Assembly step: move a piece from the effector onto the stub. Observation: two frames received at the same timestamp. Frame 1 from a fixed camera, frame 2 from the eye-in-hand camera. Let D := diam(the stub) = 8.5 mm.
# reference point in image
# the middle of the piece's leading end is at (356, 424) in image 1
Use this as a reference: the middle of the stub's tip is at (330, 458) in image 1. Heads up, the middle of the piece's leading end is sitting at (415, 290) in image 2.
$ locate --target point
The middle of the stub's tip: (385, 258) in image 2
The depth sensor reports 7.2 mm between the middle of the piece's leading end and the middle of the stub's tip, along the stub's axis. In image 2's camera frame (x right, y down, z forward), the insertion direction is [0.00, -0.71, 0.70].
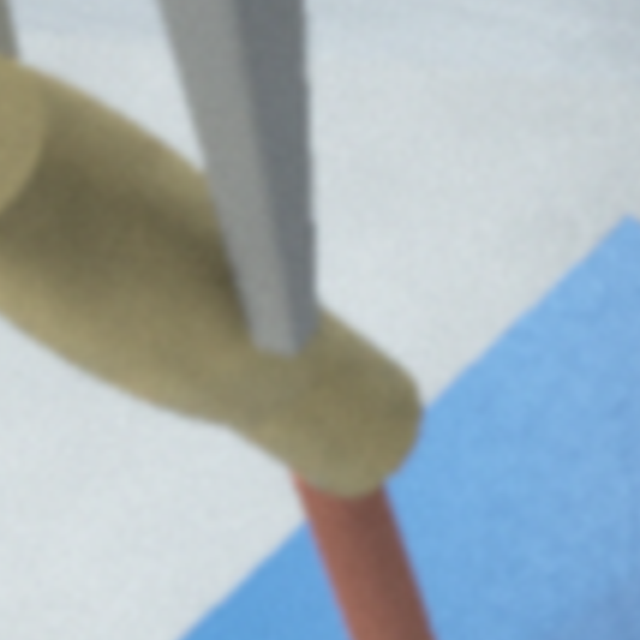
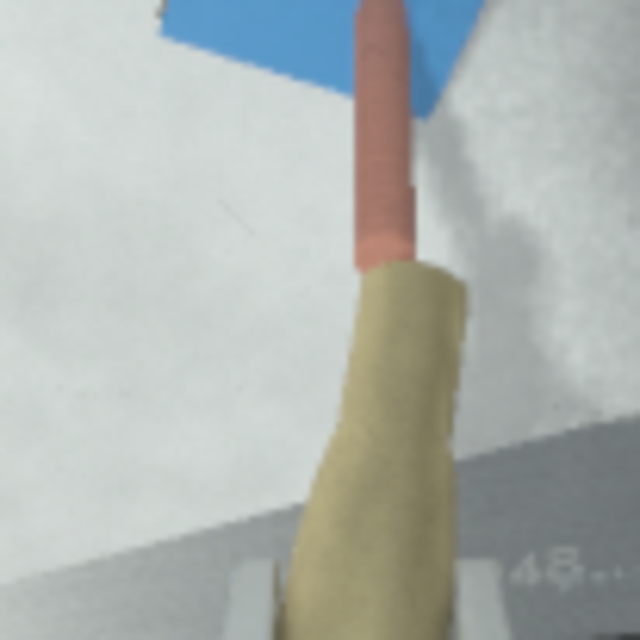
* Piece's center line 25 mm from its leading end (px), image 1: (237, 340)
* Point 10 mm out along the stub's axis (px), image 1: (311, 403)
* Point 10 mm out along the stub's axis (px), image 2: (386, 308)
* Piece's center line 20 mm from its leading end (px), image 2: (394, 427)
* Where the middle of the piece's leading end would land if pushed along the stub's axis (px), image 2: (414, 254)
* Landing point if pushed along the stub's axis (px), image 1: (369, 464)
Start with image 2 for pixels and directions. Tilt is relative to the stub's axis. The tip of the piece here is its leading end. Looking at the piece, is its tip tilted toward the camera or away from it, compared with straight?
toward
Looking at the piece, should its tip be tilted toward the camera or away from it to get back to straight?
away
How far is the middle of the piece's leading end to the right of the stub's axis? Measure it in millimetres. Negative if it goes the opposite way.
3.9
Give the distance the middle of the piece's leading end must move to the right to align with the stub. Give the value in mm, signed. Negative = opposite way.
-3.9
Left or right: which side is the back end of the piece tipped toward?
Left
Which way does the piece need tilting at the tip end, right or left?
Left
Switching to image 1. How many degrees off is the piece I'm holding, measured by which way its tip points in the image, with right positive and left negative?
18°
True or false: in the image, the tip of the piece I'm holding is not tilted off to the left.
True
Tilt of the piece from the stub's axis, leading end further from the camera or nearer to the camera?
Further
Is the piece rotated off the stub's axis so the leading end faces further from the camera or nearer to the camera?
Further
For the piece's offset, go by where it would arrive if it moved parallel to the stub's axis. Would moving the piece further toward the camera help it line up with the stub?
No
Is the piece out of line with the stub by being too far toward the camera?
Yes
